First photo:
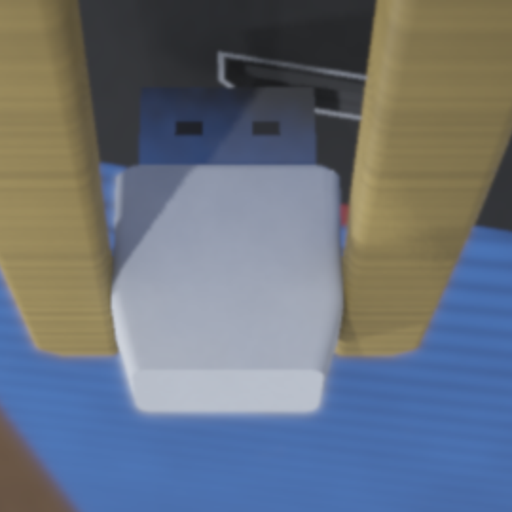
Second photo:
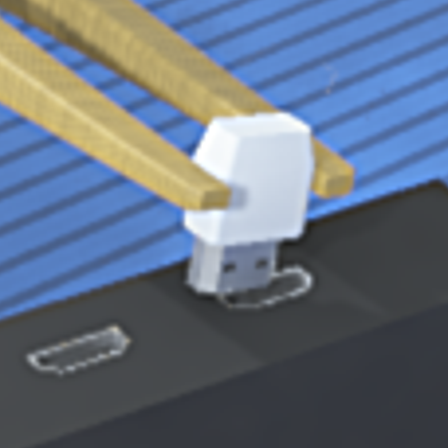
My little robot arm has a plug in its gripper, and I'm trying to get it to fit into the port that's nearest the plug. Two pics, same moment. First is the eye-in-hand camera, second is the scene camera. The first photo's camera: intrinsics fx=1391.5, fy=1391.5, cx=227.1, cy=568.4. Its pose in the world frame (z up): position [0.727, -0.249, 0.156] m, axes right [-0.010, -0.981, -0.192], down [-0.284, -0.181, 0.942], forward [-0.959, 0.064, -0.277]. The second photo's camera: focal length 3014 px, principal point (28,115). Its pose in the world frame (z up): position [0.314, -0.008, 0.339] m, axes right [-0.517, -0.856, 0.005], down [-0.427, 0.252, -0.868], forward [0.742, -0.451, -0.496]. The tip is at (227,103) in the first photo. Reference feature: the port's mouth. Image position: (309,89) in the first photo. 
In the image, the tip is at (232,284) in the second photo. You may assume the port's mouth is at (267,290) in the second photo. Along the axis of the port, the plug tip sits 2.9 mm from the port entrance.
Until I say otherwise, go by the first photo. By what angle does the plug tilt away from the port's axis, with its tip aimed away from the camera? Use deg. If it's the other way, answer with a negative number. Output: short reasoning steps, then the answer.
If it were straight, the plug would be seen about 56° from end-on
It's seen about 51° from end-on
Its rear end leans 56 - 51 = 5° nearer to the camera, so its tip points further from the camera
Answer: 5
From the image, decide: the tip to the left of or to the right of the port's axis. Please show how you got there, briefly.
Tip at (227,103), port at (309,89)
Gap along the axis ≈ 2.9 mm
Pushed straight in, it lands at (234,73)
Its miss has a component of 77.1 px to the left
Scale that way ≈ 12.05 px/mm
Offset = 77.1 / 12.05 = 6.4 mm
Answer: Left
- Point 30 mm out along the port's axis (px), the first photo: (241,418)
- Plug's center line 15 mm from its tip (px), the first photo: (227,260)
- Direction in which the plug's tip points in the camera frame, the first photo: [0.00, -0.94, 0.34]
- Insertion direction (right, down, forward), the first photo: [0.19, -0.94, 0.28]
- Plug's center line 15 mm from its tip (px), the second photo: (248,195)
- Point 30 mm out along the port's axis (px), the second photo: (276,122)
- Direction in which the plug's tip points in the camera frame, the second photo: [-0.14, 0.93, 0.35]
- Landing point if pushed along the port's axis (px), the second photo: (232,300)
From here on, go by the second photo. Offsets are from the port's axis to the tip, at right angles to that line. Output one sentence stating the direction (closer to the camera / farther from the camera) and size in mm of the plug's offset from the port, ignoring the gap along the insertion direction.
The plug is 3.5 mm closer to the camera.
